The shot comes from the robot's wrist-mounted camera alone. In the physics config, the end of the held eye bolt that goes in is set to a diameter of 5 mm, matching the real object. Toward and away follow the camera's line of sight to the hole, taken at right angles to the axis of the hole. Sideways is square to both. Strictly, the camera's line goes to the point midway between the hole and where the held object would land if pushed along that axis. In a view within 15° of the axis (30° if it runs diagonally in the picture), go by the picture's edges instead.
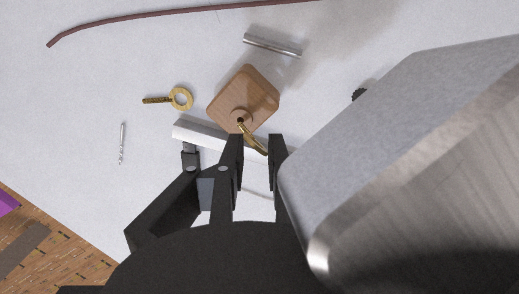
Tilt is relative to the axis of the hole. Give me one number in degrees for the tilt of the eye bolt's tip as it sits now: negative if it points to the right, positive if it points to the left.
+23°
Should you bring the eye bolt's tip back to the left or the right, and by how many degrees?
The right, 23°
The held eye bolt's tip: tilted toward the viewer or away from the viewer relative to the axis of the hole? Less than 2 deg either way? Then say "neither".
away
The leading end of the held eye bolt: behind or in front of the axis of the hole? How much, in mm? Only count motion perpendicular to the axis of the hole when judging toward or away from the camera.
1.6 mm behind
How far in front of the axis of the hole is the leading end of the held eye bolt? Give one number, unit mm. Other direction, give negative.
-1.6
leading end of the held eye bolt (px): (239, 124)
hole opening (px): (240, 120)
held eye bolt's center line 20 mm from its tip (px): (247, 134)
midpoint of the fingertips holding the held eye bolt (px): (255, 146)
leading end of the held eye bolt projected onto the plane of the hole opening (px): (240, 122)
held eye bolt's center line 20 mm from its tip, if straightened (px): (235, 136)
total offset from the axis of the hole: 1.8 mm
